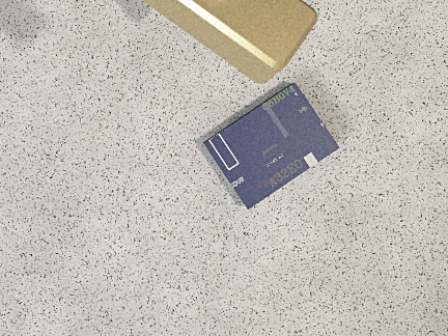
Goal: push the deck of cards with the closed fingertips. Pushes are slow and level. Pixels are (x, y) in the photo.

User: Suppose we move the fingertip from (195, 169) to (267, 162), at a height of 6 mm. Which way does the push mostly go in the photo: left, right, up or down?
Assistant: right

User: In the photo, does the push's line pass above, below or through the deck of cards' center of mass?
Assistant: Below it

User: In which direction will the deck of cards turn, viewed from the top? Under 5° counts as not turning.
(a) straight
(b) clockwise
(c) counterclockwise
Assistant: c
